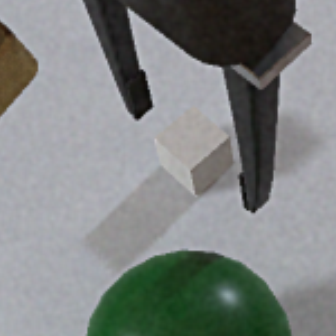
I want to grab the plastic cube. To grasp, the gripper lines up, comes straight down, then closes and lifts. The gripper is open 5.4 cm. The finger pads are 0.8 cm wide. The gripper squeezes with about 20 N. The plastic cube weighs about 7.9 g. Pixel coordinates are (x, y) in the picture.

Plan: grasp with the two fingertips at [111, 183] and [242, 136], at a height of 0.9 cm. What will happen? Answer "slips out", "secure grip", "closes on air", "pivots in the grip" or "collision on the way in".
secure grip
